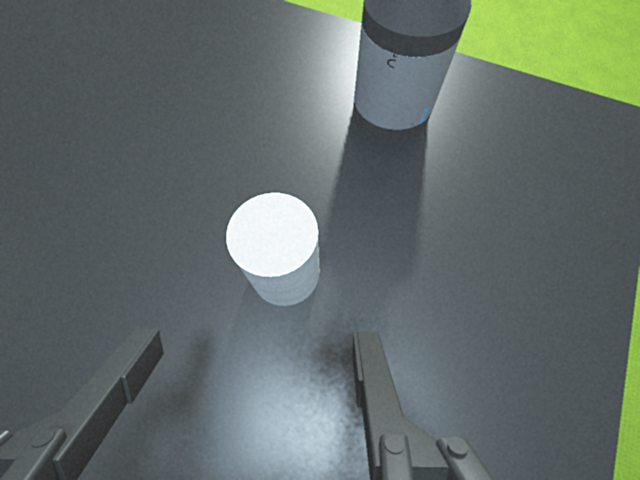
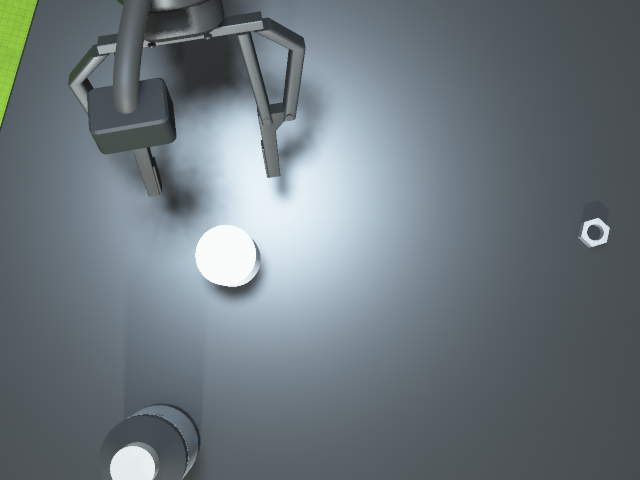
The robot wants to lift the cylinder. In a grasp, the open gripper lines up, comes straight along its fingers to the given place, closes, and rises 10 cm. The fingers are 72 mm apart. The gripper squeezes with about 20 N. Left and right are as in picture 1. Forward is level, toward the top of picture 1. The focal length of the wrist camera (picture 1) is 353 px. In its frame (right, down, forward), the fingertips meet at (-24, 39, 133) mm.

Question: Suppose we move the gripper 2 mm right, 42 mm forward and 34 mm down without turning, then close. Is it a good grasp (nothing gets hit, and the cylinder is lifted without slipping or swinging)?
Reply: Yes.

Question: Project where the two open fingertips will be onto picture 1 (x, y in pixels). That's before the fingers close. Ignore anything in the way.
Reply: (207, 264) and (347, 265)

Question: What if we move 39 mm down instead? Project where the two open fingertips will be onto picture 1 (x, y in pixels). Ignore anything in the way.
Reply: (196, 351) and (346, 353)

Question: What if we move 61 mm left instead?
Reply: (2, 341) and (191, 344)
